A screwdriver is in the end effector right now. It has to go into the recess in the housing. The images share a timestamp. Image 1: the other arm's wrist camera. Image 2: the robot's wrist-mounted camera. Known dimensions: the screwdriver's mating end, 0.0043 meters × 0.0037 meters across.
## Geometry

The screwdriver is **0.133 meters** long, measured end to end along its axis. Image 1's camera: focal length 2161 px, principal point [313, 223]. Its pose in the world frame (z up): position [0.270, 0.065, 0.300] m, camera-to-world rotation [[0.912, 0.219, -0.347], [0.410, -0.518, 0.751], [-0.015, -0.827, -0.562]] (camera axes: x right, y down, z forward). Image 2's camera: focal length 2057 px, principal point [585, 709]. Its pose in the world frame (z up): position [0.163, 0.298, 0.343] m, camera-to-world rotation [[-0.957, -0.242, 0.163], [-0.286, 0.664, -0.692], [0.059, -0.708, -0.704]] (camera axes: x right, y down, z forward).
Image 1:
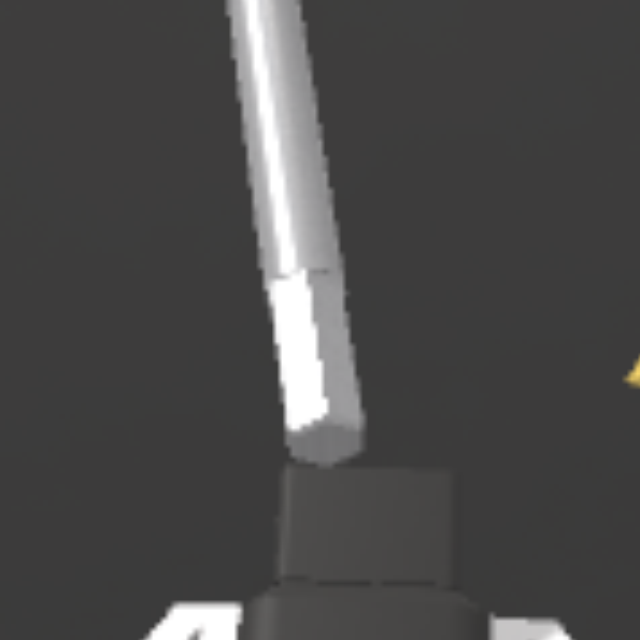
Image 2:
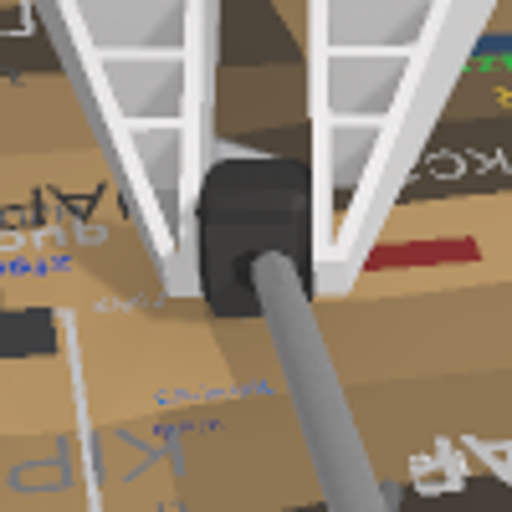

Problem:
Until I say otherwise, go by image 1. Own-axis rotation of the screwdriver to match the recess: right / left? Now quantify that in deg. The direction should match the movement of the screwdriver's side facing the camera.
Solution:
Can't tell exactly from this view: probably between 10° left and 18° right. A closer look or another angle would help.

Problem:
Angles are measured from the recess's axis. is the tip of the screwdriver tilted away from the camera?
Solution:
no

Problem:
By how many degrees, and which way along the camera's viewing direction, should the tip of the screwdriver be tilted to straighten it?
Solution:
5° away from the camera

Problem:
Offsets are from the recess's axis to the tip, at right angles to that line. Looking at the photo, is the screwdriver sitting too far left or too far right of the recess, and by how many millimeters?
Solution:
Too far left, 2.2 mm

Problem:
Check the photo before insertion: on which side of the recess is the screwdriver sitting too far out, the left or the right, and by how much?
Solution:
The left, 2.2 mm
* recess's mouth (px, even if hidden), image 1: [369, 516]
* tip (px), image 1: [327, 444]
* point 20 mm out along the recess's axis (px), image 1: [381, 199]
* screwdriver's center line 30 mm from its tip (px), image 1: [269, 42]
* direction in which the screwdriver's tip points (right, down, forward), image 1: [0.11, 0.73, -0.68]
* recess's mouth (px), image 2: [252, 271]
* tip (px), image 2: [272, 270]
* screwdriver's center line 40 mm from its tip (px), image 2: [333, 441]
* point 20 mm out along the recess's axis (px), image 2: [240, 330]
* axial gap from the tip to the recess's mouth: 0.35 cm
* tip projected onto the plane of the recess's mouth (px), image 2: [274, 260]
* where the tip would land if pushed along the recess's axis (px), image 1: [324, 504]
